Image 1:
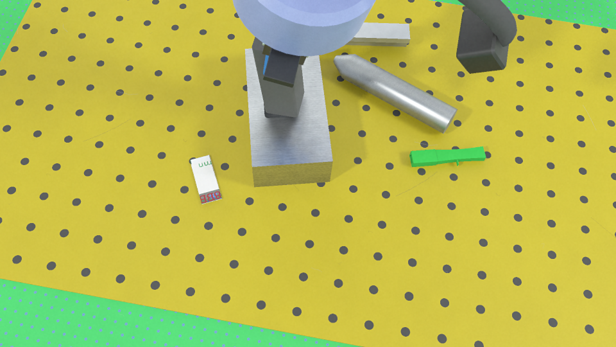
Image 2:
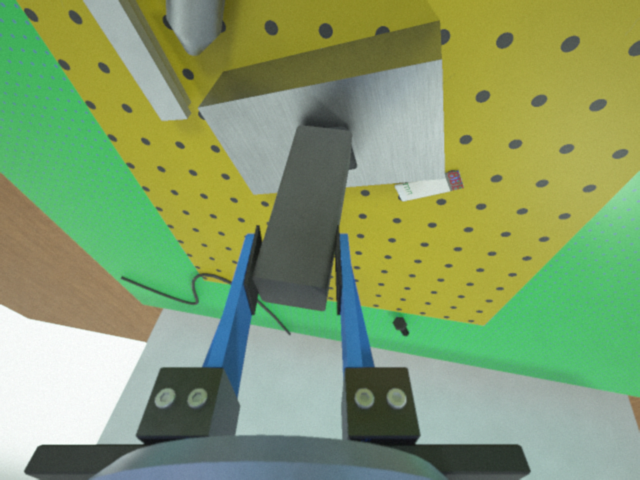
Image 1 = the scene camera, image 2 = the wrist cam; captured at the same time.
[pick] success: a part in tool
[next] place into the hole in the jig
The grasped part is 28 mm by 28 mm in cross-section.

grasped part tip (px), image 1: x=285, y=101
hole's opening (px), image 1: x=280, y=102
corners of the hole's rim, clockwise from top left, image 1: x=262, y=90, x=296, y=88, x=299, y=116, x=264, y=118
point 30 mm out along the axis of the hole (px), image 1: x=280, y=81
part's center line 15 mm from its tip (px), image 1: x=283, y=90
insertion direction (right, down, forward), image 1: [-0.03, 0.46, 0.89]
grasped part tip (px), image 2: x=324, y=148
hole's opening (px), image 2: x=327, y=151
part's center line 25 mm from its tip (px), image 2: x=315, y=185
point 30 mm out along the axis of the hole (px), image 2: x=316, y=192
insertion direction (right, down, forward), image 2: [0.18, -0.80, 0.58]
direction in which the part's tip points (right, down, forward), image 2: [0.16, -0.85, 0.51]
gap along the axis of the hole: 2 mm
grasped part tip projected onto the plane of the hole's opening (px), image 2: x=324, y=146
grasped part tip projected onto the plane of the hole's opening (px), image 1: x=285, y=102
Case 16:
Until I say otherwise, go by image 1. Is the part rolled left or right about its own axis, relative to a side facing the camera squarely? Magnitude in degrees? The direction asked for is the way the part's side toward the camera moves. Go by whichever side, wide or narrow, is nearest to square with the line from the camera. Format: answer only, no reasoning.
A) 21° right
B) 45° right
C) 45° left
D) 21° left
D
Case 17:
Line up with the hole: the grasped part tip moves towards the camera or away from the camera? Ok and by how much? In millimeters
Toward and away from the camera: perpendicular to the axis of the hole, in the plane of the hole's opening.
0 mm
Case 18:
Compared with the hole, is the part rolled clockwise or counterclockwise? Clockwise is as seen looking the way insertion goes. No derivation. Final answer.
clockwise
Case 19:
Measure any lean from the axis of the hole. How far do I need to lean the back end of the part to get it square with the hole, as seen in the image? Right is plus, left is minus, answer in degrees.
5°
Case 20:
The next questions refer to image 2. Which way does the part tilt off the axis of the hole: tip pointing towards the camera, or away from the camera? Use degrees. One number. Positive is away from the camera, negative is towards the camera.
-5
